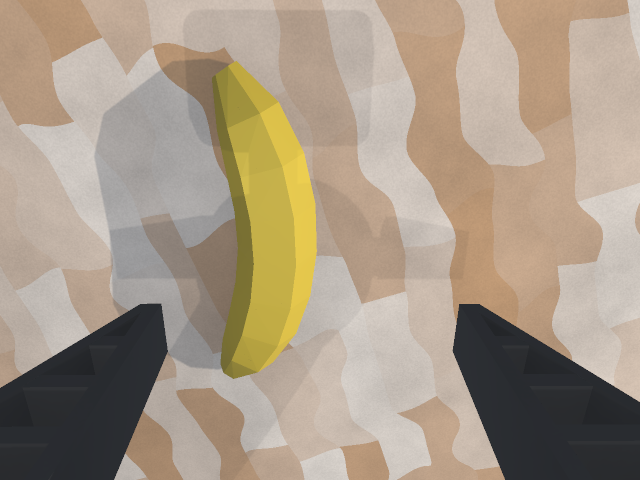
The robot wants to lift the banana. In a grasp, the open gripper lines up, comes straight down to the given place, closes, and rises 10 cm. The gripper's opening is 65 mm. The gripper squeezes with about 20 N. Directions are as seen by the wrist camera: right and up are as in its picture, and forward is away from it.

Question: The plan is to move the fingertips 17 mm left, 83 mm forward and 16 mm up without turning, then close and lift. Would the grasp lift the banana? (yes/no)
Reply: yes

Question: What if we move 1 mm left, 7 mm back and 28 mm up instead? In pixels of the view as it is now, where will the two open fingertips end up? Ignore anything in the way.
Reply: (148, 198) and (460, 200)

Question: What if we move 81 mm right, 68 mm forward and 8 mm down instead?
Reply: (446, 314) and (622, 314)

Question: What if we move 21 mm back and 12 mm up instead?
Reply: (127, 280) and (488, 280)

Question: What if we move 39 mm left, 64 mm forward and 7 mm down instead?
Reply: (115, 313) and (297, 313)

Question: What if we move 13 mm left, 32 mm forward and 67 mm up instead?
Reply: (154, 74) and (378, 76)

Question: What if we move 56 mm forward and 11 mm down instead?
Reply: (218, 328) and (409, 328)
